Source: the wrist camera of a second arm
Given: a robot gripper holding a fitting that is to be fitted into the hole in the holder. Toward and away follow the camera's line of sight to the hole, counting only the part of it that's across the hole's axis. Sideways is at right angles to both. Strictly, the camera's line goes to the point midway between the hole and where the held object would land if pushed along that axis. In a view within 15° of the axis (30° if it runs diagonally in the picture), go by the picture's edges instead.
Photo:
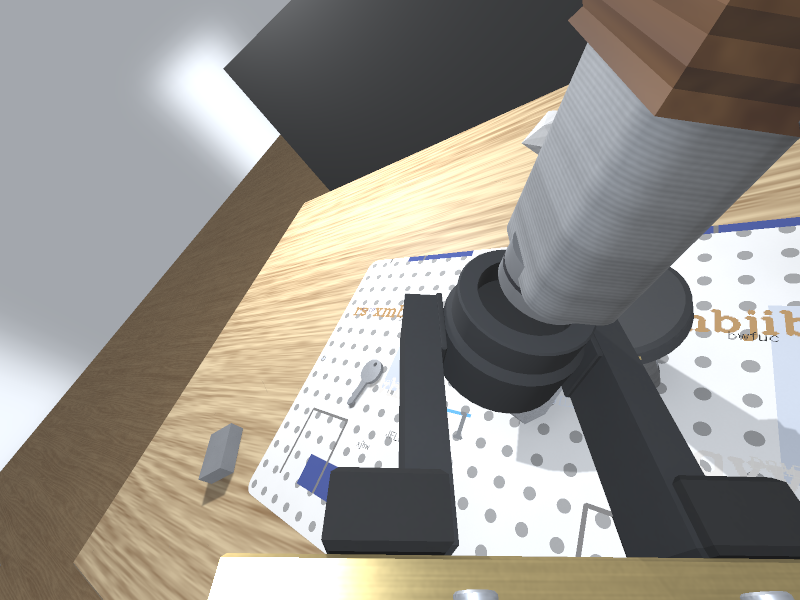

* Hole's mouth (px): (526, 294)
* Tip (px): (544, 286)
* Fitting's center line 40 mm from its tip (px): (694, 56)
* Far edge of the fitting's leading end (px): (557, 260)
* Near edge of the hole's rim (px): (508, 327)
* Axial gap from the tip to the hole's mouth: 3 mm
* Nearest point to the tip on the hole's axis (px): (531, 285)
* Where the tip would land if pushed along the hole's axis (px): (539, 295)
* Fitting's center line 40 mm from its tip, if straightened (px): (673, 50)

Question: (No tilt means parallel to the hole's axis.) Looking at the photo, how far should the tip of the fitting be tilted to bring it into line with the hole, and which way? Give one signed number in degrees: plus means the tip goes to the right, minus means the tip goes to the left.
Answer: 3°

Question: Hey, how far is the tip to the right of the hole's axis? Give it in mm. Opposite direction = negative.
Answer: 2

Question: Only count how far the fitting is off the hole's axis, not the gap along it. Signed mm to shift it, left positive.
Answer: 2 mm

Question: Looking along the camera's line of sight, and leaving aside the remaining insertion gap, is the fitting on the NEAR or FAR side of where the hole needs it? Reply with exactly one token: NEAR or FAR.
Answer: FAR

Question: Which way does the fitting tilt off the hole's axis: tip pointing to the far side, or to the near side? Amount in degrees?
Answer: 0°
